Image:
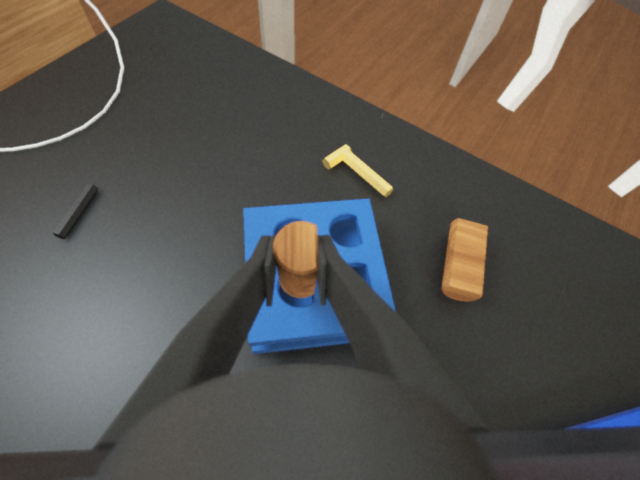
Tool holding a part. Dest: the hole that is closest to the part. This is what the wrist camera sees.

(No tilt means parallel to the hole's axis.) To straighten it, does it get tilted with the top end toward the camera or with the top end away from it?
Top away
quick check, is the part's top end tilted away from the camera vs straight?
no
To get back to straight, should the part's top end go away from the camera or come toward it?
Away
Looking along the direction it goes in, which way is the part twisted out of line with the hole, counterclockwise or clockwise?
It's twisted 5° clockwise out of line.
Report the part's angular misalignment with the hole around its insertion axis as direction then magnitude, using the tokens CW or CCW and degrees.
CW 5
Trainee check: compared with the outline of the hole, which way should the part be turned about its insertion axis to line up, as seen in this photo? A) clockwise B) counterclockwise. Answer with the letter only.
B
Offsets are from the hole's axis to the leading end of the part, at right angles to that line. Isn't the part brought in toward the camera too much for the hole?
No
